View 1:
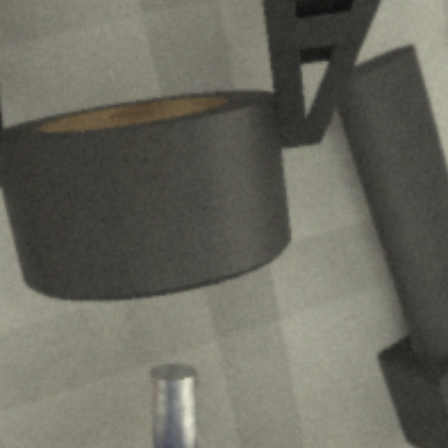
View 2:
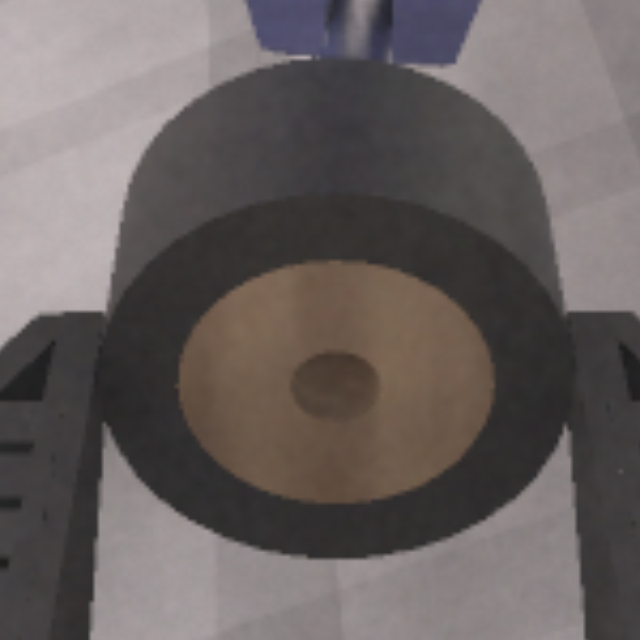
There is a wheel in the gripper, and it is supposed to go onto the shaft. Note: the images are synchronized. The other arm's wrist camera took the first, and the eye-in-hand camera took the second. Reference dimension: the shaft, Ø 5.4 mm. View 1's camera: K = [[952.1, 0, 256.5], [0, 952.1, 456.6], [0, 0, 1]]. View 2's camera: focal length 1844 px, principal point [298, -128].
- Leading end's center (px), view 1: [158, 261]
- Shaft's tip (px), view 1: [172, 371]
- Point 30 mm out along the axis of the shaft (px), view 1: [161, 93]
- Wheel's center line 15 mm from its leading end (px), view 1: [133, 118]
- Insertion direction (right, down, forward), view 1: [0.00, 0.90, 0.45]
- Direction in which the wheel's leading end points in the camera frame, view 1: [0.13, 0.89, 0.44]
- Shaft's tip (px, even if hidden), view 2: [341, 115]
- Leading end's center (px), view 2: [334, 230]
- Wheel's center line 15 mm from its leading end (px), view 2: [335, 381]
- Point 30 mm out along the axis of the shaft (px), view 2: [281, 390]
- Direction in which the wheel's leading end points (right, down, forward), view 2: [0.01, -0.45, 0.89]
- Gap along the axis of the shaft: 12.6 mm
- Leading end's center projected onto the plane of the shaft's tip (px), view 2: [355, 128]
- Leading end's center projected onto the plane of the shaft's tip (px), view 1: [163, 368]
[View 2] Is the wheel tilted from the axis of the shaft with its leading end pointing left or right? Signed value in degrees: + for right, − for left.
-7
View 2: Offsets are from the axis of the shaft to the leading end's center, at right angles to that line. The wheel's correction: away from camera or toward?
Toward the camera.
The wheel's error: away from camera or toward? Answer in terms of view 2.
Away from the camera.
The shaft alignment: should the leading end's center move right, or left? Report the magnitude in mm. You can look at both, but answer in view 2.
Left, 1.3 mm
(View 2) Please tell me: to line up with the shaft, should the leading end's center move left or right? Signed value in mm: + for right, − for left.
-1.3
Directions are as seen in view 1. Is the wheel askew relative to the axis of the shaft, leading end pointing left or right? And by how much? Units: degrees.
Right, 7 deg
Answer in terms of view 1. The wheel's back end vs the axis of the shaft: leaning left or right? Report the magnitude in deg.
Left, 7 deg
